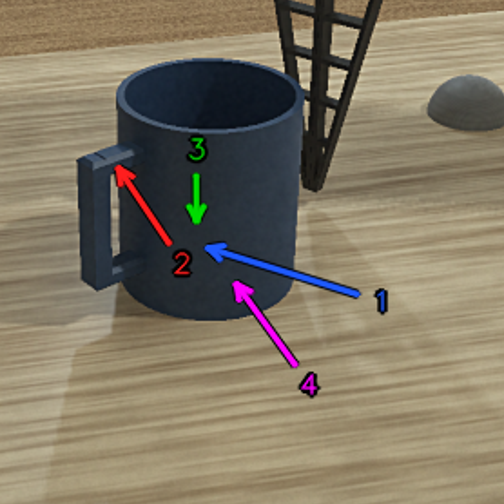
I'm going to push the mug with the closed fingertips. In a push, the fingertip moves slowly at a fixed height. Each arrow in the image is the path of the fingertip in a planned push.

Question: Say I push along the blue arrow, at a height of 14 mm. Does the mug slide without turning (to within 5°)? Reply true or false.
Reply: false
